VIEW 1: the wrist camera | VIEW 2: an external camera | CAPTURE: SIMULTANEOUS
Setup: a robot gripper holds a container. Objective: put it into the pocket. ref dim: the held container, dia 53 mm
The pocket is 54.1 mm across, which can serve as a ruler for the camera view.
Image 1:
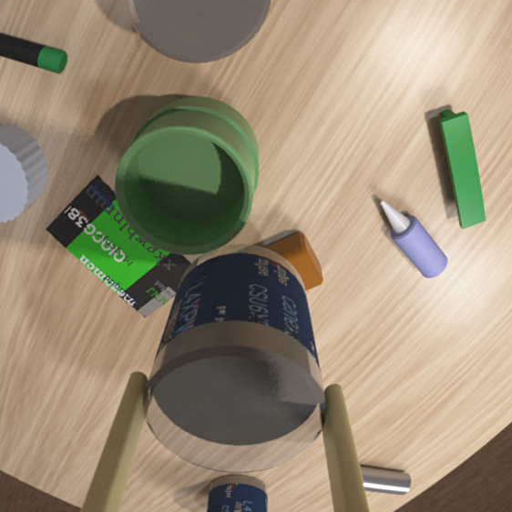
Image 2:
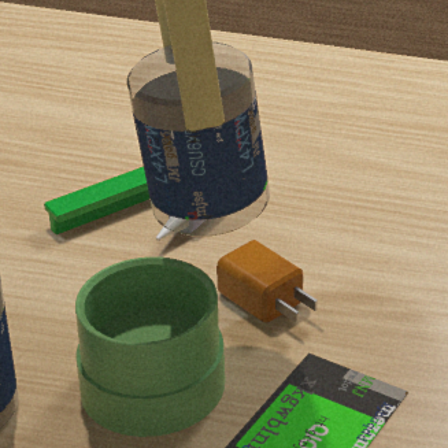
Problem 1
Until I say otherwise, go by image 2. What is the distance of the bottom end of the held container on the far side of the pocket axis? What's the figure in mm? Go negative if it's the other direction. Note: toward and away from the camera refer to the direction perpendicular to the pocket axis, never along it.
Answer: +32.5
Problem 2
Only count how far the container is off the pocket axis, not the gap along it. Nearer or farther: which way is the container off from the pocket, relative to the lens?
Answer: Farther
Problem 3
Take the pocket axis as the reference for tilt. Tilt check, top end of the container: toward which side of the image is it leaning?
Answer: Left
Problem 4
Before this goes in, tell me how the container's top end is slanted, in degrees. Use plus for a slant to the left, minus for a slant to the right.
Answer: +6°
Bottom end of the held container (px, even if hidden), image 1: (241, 300)
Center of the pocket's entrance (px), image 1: (182, 194)
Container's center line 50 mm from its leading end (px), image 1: (236, 377)
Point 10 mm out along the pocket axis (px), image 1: (178, 204)
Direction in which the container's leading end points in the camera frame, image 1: [0.02, -0.23, 0.97]
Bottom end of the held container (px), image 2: (212, 203)
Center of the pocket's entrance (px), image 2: (147, 298)
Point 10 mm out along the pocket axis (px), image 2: (145, 280)
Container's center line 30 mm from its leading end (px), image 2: (202, 148)
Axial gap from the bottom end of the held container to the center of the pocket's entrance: 26.0 mm
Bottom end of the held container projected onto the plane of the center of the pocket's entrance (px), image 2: (213, 249)
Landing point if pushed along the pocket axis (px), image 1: (244, 266)
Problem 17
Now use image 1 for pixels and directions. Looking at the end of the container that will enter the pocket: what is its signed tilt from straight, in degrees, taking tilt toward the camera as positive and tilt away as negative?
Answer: -6°
